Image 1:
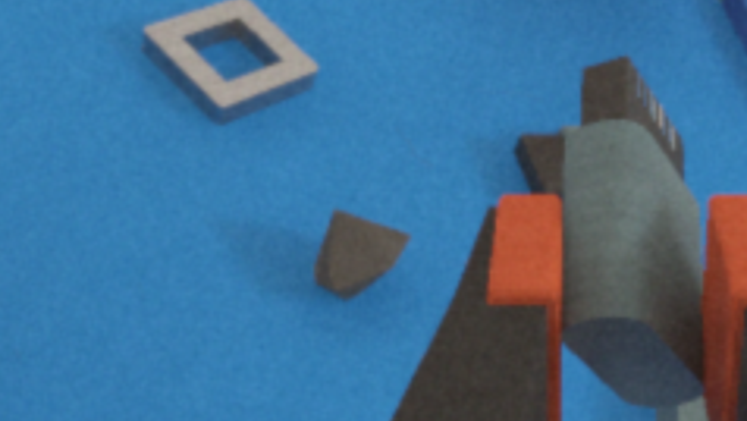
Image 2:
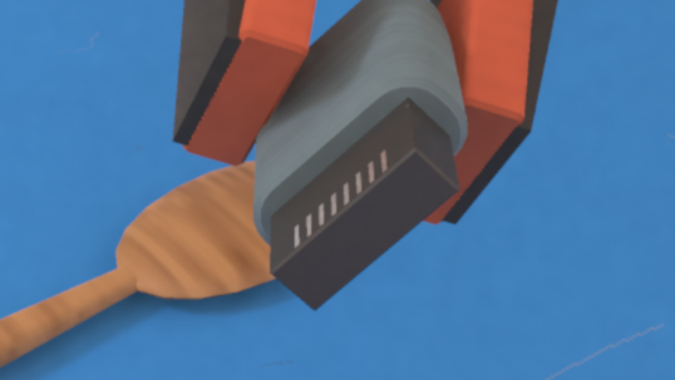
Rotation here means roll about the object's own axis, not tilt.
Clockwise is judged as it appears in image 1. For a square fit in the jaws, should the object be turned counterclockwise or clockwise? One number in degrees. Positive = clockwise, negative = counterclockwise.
26
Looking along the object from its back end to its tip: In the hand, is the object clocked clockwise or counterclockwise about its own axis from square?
counterclockwise
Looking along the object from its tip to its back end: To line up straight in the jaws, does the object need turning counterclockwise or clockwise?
counterclockwise
